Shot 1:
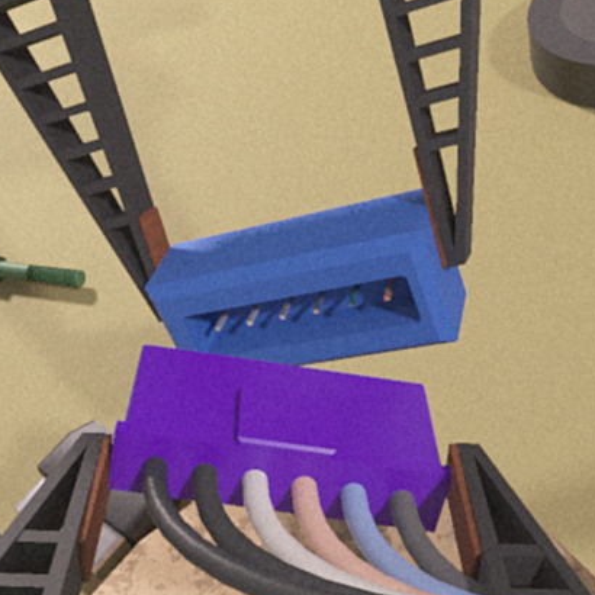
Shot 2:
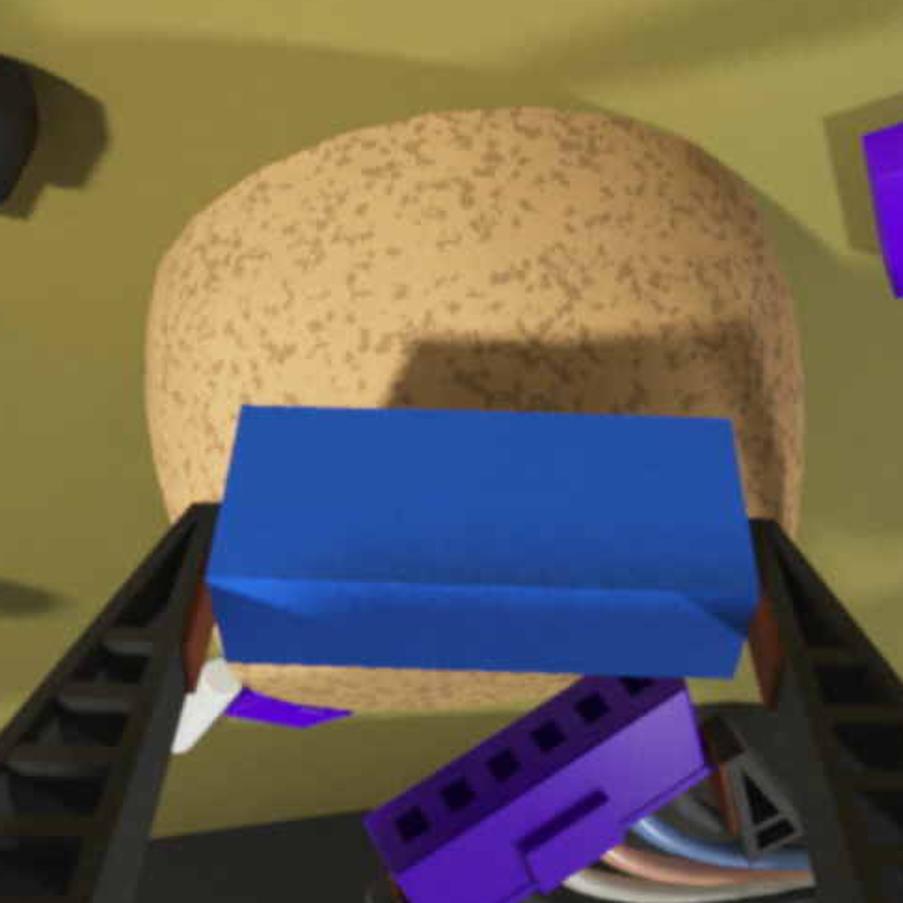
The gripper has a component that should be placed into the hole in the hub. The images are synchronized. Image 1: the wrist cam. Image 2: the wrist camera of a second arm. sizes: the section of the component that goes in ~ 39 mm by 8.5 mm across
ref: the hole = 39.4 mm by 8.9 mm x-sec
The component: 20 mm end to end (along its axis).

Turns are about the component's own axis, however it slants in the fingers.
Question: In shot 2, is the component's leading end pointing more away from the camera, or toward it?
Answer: toward
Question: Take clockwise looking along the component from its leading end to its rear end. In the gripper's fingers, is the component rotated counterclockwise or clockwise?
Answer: counterclockwise
